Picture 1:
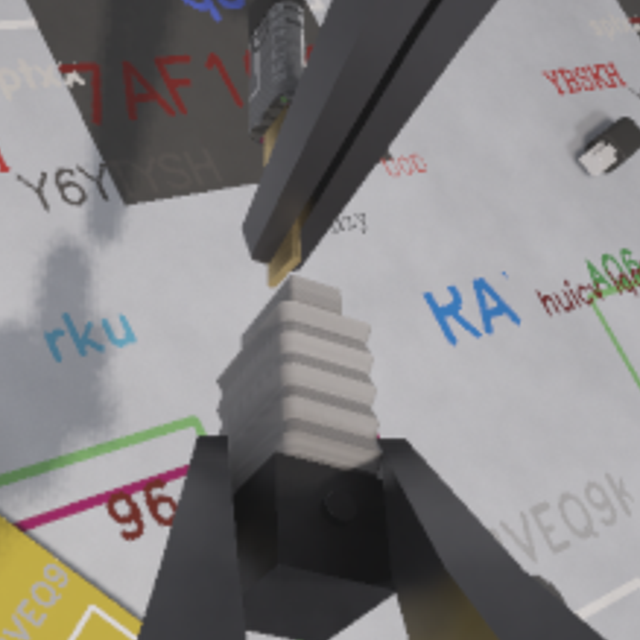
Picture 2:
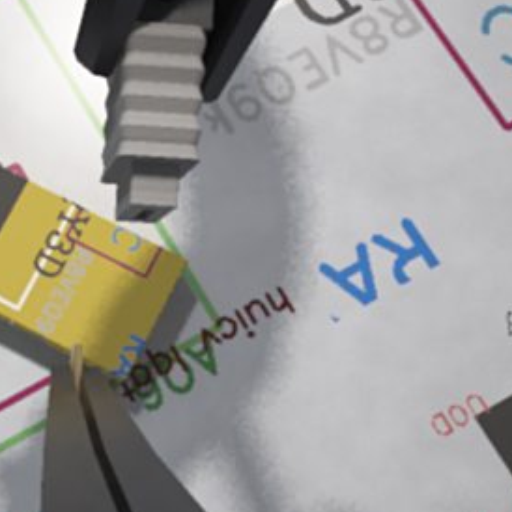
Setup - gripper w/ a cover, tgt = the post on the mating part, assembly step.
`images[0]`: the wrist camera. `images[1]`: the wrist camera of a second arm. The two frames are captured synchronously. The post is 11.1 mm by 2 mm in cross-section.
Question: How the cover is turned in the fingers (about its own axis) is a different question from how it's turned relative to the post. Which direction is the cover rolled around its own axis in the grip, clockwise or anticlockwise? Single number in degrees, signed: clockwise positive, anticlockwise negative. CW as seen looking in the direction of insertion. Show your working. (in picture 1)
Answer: Across its leading end, its midline runs from (264, 305) to (314, 320)
Square in the fingers, that would run from (261, 312) to (317, 313)
So it's rolled about 24° clockwise
So: 24
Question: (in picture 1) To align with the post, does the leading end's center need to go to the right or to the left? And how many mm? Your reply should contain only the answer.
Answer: 0.8 mm left
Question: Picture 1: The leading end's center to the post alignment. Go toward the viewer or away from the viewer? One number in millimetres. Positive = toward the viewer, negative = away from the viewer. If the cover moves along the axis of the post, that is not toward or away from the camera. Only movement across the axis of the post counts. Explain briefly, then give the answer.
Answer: Picture 1: leading end at (289, 313), post at (284, 272)
Picture 2: leading end at (144, 215), post at (76, 345)
Let g be the gap along the axis, d the offset away from picture 1's camera, and s the offset to the right in picture 1
s ≈ 0.8 mm
In picture 1 it looks 6.8 mm out along the axis: 0.79 g + 0.62 d = 6.8
In picture 2 it looks 28.1 mm out along the axis: 1.0 g - 0.04 d + 0.03 s = 28.1
Solving: g = 27.1 mm, d = -23.6 mm
So: -23.6
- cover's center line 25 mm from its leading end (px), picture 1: (294, 437)
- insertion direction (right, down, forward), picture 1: [0.03, -0.85, 0.53]
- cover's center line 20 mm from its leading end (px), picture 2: (149, 122)
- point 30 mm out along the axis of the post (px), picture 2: (80, 220)
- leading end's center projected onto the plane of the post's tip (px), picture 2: (141, 343)
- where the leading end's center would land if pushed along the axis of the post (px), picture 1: (285, 191)
